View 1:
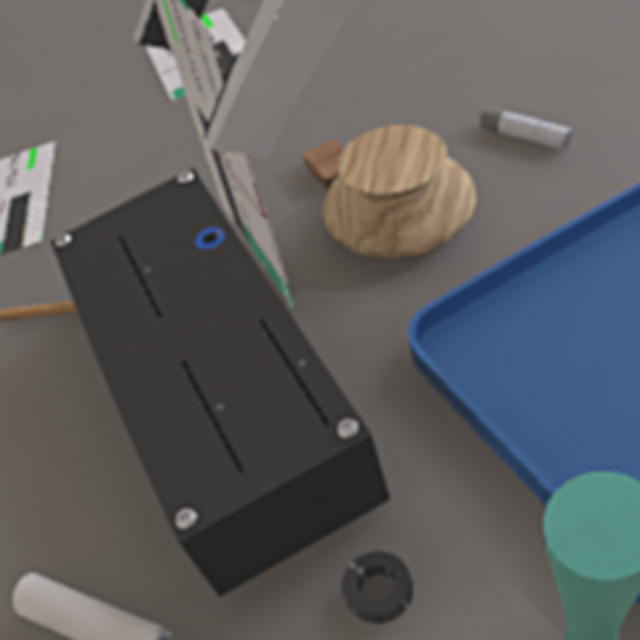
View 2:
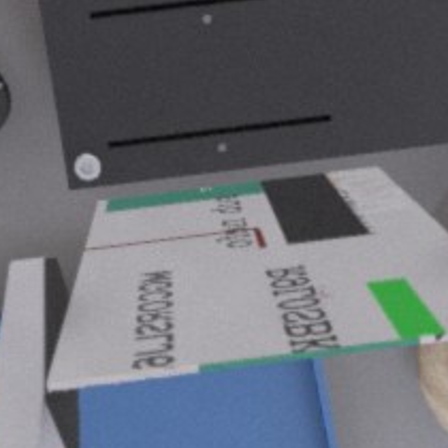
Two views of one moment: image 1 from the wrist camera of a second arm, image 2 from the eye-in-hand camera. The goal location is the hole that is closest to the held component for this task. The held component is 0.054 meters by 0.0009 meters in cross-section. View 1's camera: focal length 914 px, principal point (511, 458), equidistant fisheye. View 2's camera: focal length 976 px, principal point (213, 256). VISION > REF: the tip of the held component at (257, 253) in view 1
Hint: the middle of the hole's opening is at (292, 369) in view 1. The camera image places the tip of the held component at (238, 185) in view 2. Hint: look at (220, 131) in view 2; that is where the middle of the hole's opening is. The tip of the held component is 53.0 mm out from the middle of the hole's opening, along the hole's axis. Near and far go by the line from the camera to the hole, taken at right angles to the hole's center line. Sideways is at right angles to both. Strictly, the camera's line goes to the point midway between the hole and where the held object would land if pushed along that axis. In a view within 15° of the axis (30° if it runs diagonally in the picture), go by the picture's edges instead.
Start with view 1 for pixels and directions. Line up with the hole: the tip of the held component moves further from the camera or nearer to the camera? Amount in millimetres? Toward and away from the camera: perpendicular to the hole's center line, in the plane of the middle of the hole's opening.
0.8 mm nearer
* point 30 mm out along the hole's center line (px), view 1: (270, 309)
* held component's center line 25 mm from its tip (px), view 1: (235, 188)
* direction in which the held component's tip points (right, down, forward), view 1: [0.04, 0.53, 0.84]
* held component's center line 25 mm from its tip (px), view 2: (249, 217)
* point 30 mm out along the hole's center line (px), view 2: (227, 154)
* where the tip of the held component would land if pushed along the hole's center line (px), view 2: (222, 139)
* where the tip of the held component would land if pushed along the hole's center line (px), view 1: (296, 365)
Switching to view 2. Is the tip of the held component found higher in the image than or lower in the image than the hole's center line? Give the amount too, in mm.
1.8 mm lower
